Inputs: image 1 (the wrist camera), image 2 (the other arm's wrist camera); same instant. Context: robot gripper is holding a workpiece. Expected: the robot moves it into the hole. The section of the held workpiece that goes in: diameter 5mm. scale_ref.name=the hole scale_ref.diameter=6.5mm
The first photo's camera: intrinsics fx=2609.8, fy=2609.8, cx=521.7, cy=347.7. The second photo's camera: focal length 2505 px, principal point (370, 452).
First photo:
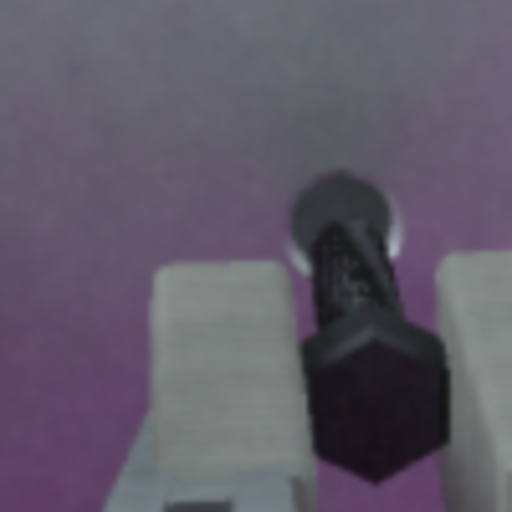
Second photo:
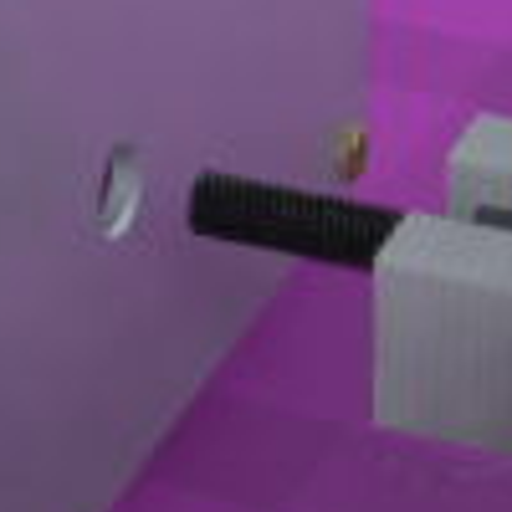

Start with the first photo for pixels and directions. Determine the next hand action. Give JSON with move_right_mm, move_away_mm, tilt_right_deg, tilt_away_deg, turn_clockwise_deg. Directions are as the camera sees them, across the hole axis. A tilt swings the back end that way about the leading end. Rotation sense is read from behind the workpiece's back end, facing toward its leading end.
{"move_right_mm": 0.0, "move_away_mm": 0.2, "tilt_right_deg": 0, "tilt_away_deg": 0, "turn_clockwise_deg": 0}
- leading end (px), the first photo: (348, 255)
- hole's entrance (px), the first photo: (342, 228)
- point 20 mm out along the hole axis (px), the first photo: (363, 337)
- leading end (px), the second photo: (199, 201)
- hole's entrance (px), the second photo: (121, 188)
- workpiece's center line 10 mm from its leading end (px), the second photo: (327, 228)
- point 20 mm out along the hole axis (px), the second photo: (376, 241)
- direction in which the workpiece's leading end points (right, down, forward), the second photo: [-0.94, -0.22, 0.27]
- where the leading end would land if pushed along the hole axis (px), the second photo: (121, 185)
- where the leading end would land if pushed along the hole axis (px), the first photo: (342, 224)
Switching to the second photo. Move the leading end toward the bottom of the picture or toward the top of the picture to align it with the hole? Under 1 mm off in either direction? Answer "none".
none
